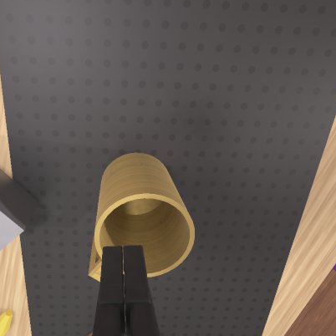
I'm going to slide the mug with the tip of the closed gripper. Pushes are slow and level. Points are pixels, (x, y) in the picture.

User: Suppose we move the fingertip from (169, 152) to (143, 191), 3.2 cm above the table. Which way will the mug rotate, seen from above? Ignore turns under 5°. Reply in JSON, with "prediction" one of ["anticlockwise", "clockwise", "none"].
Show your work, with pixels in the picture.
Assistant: In the picture, it goes mostly down.
The center of mass is at (134, 208).
The push's line passes through the center of mass.
Pushing down, through the center of mass, slides it with almost no turn.
Answer: {"prediction": "none"}
